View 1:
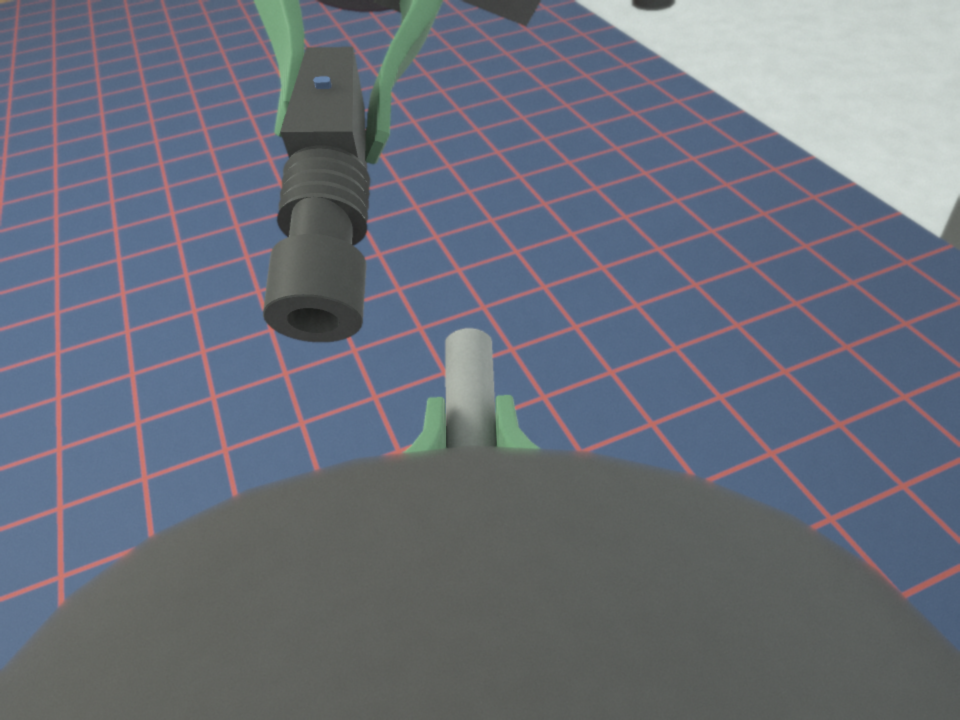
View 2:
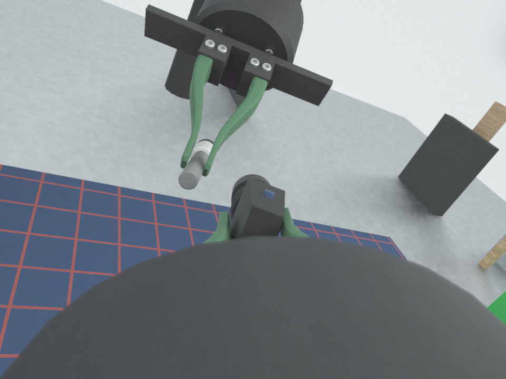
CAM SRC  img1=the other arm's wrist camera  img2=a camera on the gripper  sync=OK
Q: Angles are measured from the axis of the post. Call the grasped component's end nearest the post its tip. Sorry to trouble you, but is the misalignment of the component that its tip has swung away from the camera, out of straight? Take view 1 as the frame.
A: Yes
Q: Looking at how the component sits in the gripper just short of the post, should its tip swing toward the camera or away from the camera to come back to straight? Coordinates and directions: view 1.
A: Its tip should swing 5° toward the camera.
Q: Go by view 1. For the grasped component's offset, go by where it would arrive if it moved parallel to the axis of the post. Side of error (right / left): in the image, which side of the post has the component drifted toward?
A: Left
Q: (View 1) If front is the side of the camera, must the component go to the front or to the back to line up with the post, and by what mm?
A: To the back, 2 mm.
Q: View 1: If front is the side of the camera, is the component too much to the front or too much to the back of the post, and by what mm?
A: Too much to the front, 2 mm.
